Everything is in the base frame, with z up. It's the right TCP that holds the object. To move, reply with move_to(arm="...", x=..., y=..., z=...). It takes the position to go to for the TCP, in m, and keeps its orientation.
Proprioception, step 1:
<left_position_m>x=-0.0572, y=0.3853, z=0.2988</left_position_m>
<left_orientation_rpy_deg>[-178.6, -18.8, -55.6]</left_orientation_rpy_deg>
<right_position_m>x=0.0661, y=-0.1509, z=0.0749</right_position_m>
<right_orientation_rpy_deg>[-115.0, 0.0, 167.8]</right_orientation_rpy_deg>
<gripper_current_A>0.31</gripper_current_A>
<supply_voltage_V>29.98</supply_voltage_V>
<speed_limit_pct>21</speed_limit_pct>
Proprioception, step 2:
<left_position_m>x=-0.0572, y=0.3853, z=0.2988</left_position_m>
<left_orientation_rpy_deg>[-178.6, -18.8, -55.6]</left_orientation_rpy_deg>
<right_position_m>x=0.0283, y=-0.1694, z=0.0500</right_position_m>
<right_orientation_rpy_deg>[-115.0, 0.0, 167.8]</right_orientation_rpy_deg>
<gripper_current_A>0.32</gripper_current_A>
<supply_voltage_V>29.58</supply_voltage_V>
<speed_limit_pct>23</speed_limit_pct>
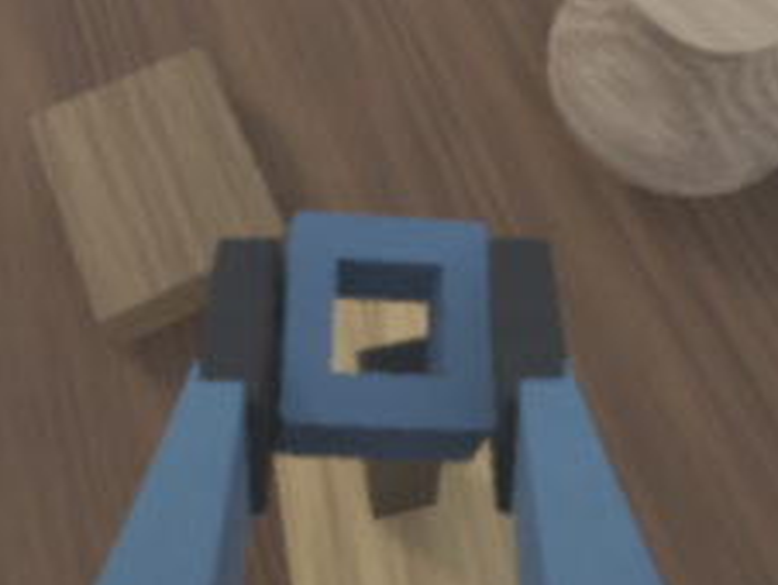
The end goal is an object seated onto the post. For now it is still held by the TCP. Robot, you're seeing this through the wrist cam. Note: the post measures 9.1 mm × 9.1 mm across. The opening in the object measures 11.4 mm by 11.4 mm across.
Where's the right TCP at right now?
x=0.0283, y=-0.1694, z=0.0500

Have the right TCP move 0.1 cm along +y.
move_to(arm="right", x=0.0283, y=-0.1684, z=0.0500)

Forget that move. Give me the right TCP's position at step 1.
x=0.0661, y=-0.1509, z=0.0749
